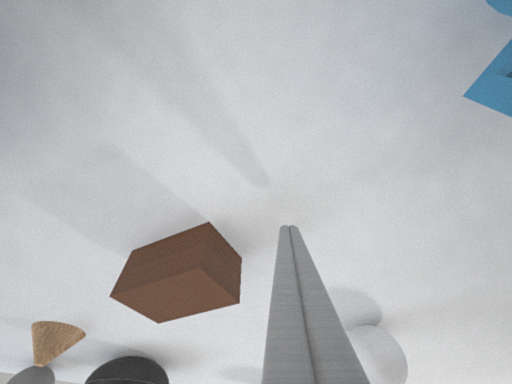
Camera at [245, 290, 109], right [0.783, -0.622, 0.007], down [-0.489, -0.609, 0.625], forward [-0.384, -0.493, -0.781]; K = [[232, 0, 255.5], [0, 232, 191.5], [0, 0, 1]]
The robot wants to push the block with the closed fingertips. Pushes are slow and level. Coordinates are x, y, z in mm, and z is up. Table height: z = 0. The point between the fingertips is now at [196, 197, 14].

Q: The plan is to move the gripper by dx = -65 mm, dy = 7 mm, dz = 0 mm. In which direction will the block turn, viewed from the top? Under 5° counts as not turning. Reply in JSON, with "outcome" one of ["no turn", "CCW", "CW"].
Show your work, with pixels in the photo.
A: The push goes from [288, 227] to [204, 262].
In the photo, it goes mostly left.
The center of mass is at [182, 275]. Projected to the push's height, it's at [183, 270].
The push's line passes through the center of mass.
Pushing left, through the center of mass, slides it with almost no turn.
Answer: {"outcome": "no turn"}
